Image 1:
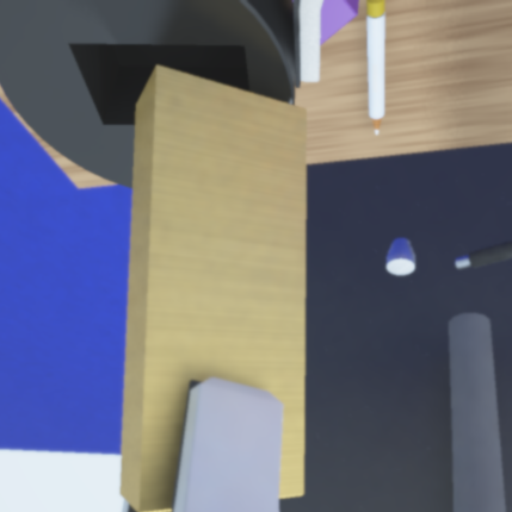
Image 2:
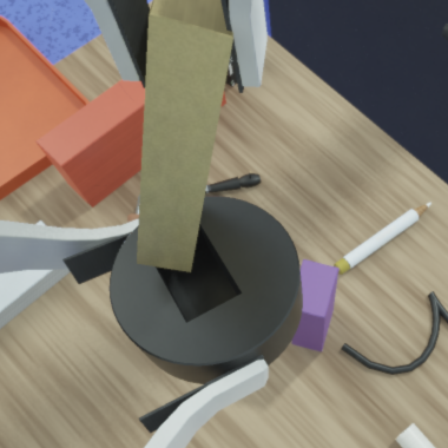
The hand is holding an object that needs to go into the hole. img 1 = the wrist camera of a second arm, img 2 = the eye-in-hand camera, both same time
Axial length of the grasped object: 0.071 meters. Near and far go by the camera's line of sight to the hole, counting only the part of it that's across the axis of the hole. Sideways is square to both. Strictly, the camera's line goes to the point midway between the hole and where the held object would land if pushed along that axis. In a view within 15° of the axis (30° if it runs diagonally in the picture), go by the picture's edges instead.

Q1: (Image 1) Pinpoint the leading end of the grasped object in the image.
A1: (221, 105)

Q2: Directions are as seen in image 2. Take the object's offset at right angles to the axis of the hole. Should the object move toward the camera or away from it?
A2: toward

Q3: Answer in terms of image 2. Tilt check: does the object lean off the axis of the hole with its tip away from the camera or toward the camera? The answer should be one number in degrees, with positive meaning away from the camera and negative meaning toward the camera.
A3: -2

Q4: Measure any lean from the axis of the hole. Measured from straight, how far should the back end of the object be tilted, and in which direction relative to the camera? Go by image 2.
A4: 2°, toward the camera

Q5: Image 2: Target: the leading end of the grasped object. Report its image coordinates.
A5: (169, 232)

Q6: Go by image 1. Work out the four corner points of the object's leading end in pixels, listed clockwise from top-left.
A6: (156, 63), (306, 108), (271, 138), (136, 103)

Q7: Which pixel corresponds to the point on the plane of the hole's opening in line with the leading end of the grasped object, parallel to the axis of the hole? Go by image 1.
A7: (224, 87)

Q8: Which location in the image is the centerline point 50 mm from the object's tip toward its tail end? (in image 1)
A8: (215, 374)

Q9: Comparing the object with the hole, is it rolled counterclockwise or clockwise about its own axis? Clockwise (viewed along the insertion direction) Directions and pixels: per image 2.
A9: Clockwise

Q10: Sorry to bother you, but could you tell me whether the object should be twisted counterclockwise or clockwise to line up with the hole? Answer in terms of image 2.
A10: Counterclockwise

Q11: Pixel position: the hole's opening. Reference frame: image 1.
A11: (168, 88)

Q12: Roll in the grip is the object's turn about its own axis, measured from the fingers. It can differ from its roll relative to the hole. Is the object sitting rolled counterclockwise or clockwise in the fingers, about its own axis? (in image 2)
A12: Counterclockwise

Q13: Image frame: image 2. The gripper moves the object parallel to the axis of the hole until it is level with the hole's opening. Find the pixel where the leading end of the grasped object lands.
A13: (174, 241)

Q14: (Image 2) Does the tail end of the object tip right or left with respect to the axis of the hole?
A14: Right

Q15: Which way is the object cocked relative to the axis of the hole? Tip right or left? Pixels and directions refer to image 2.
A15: Left

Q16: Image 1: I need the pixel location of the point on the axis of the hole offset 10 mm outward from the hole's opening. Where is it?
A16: (160, 125)

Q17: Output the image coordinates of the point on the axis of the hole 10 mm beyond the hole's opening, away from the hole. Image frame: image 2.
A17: (182, 250)

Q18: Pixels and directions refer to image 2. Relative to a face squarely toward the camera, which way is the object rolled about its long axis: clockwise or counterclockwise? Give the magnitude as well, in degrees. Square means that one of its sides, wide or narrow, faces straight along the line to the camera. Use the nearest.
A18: Clockwise, 2°

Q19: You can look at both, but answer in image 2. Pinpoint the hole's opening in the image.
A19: (191, 267)
